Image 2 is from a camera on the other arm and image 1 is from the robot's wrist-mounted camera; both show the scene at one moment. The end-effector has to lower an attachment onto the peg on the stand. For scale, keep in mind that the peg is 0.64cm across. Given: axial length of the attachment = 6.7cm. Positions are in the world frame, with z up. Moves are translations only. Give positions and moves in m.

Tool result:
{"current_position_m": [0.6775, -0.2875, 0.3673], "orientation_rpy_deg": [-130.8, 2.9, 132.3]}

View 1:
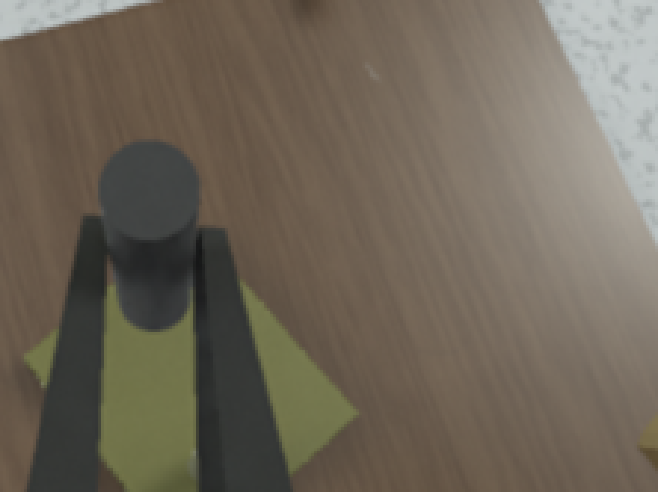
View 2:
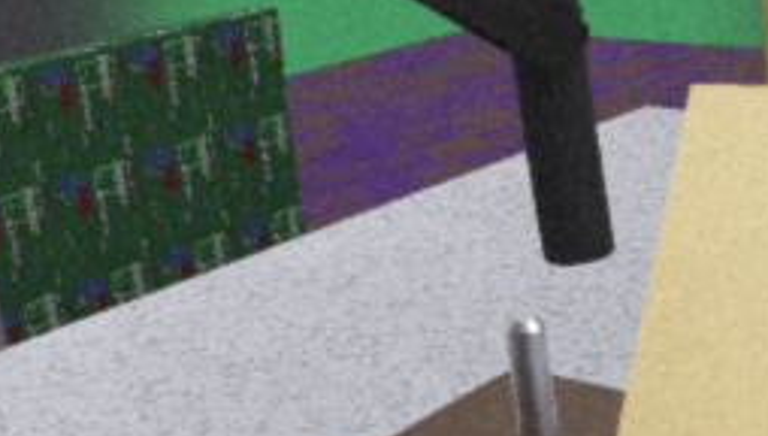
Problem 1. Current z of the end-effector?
0.3673
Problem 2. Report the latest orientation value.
[-130.8, 2.9, 132.3]
